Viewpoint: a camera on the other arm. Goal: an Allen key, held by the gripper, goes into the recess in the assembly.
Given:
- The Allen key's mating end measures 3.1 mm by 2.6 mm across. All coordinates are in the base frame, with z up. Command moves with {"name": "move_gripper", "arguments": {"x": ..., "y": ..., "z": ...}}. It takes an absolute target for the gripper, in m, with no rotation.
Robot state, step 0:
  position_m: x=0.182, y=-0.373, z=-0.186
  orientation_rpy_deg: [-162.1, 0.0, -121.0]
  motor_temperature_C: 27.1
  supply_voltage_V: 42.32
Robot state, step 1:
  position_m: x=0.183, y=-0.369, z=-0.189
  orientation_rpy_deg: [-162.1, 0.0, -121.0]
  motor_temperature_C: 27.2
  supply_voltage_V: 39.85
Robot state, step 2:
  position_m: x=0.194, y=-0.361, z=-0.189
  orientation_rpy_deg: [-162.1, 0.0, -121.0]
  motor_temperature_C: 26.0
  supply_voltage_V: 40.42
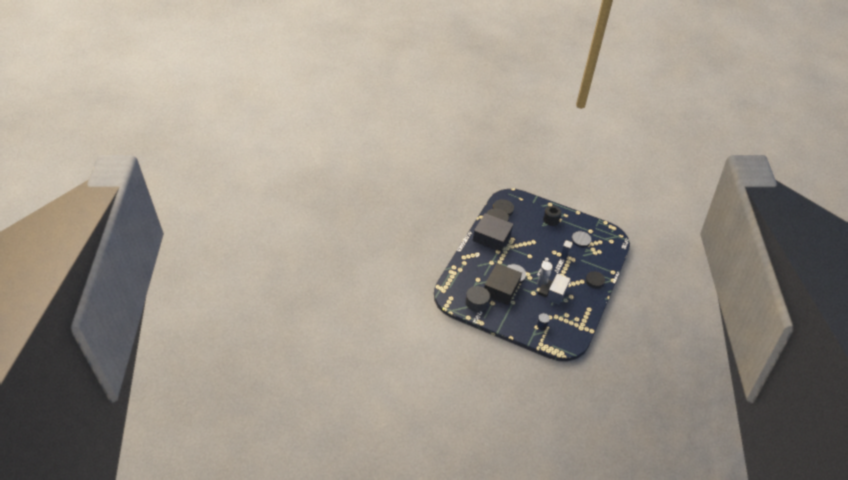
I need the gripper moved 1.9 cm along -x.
{"name": "move_gripper", "arguments": {"x": 0.175, "y": -0.361, "z": -0.189}}
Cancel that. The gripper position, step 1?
x=0.183, y=-0.369, z=-0.189
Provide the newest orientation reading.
[-162.1, 0.0, -121.0]
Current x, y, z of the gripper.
x=0.194, y=-0.361, z=-0.189
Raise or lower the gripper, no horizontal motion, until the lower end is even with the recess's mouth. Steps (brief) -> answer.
Now at x=0.194, y=-0.361, z=-0.189
Move by x=0.000, y=0.000, z=-0.044
x: 0.194 + 0.000 = 0.194
y: -0.361 + 0.000 = -0.361
z: -0.189 - 0.044 = -0.233
So: {"name": "move_gripper", "arguments": {"x": 0.194, "y": -0.361, "z": -0.233}}
